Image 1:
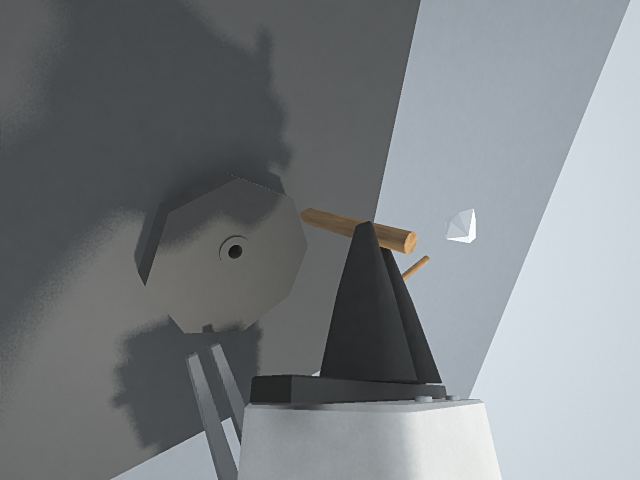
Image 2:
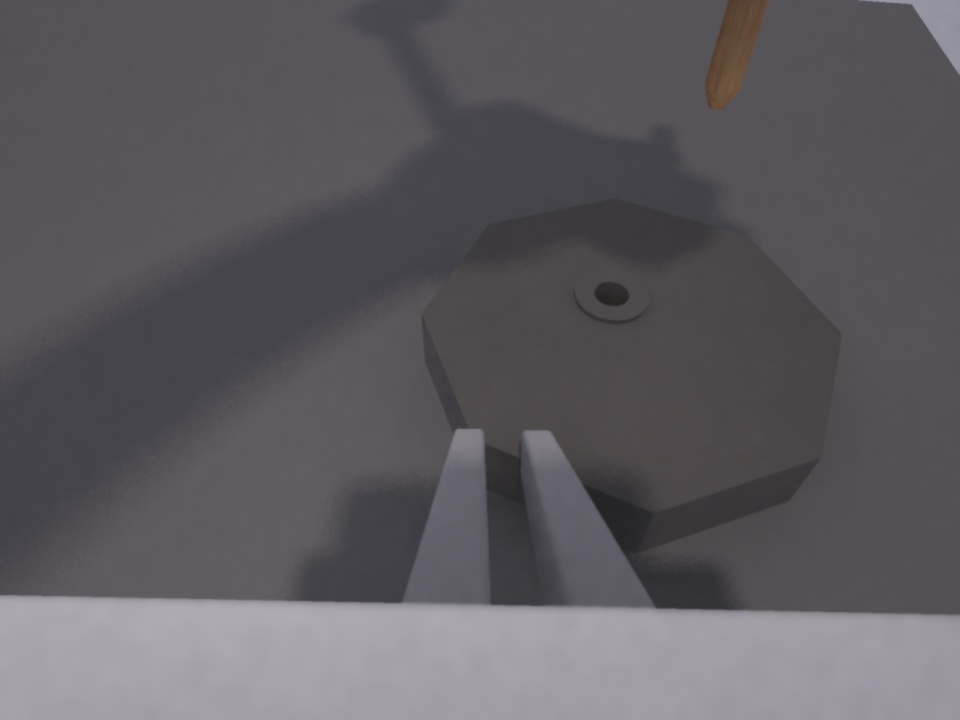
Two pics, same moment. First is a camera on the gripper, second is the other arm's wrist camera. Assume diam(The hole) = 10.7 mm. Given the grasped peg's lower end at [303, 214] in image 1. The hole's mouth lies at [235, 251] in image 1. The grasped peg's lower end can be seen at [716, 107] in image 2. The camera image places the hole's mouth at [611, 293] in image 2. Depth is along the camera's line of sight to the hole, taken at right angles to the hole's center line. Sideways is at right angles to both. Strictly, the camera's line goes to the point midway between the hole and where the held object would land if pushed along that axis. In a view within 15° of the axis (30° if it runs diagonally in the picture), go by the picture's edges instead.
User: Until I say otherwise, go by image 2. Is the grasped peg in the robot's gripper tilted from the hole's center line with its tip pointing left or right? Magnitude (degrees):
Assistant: 0°
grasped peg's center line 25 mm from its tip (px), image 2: [744, 14]
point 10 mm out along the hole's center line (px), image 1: [241, 257]
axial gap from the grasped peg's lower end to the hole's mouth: 42 mm
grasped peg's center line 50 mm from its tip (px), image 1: [366, 231]
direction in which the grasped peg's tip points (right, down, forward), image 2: [-0.05, 0.72, 0.69]

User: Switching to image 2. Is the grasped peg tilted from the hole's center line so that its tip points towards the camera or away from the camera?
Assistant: towards

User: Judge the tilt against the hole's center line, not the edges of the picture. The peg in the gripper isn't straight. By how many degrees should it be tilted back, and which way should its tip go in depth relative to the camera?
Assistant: 6°, tip away from the camera

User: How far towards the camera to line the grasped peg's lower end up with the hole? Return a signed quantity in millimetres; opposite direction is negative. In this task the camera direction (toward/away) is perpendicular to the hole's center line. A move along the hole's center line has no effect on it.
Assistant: 41

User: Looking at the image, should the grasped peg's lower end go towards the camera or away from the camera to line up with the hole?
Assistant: towards
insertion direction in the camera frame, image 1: [-0.64, -0.34, 0.69]
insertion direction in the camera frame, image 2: [-0.01, 0.65, 0.76]
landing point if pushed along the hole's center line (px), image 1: [267, 198]
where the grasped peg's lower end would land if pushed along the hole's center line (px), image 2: [680, 225]
